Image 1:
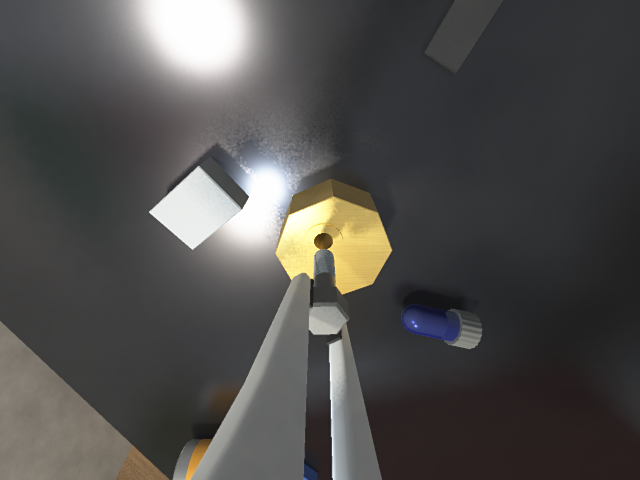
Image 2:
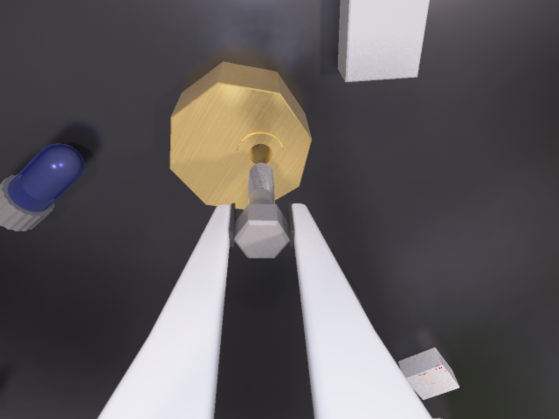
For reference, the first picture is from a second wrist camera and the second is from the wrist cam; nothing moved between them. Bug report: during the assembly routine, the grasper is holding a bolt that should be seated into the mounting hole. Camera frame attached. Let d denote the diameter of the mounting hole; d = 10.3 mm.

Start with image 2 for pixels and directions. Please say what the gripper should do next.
It's lined up and straight, so push it straight in.
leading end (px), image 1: (323, 257)
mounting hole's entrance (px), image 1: (323, 241)
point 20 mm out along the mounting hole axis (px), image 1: (324, 262)
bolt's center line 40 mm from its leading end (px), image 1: (325, 315)
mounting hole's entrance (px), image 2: (260, 154)
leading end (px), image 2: (261, 173)
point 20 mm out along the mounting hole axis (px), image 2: (261, 178)
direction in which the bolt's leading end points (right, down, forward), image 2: [-0.05, -0.60, 0.80]
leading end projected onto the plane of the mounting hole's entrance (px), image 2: (260, 154)
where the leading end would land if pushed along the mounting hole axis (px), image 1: (323, 241)
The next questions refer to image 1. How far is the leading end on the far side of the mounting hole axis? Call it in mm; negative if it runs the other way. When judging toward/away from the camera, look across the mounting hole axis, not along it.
-0.1
